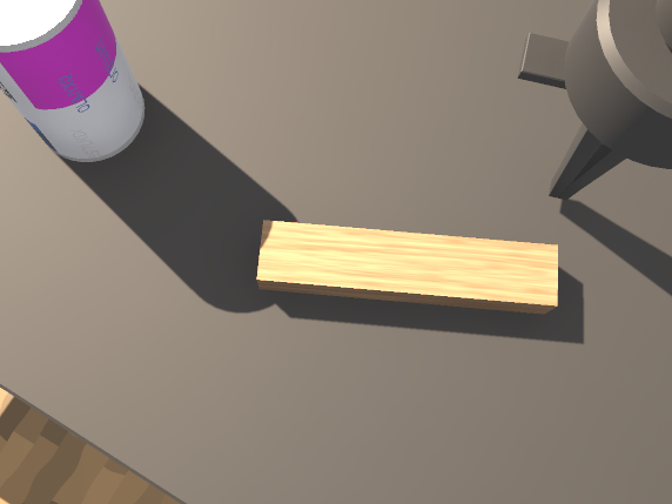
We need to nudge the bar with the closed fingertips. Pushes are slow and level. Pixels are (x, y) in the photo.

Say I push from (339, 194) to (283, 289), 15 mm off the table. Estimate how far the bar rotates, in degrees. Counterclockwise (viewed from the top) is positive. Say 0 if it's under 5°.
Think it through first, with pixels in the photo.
In the photo, it goes mostly down.
The center of mass is at (405, 267).
The push's line passes left of the center of mass.
Pushing down, left of the center of mass, turns it counterclockwise.
Answer: 24
